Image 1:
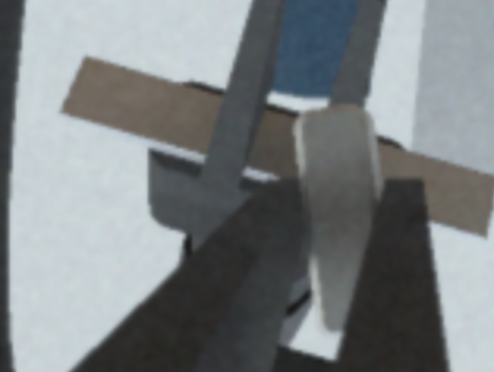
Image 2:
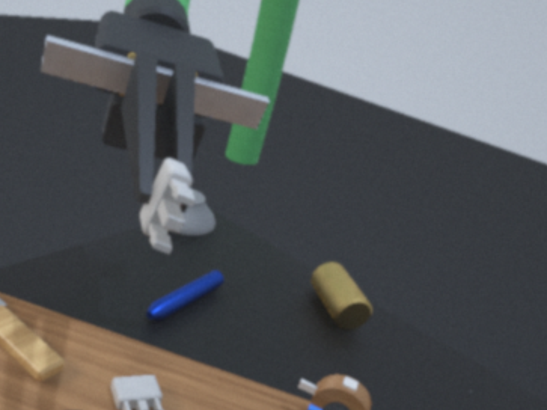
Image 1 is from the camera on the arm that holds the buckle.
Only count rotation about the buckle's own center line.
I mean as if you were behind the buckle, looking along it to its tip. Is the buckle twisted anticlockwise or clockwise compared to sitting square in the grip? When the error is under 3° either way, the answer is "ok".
anticlockwise

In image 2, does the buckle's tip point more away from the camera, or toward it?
toward
